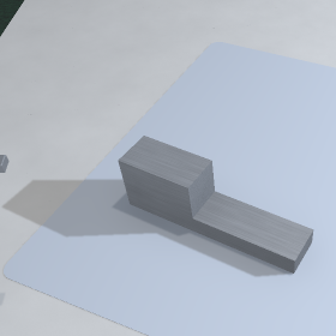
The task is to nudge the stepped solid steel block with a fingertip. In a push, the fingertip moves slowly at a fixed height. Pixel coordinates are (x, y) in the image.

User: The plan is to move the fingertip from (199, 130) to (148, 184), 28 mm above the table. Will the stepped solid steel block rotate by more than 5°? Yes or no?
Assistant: Yes
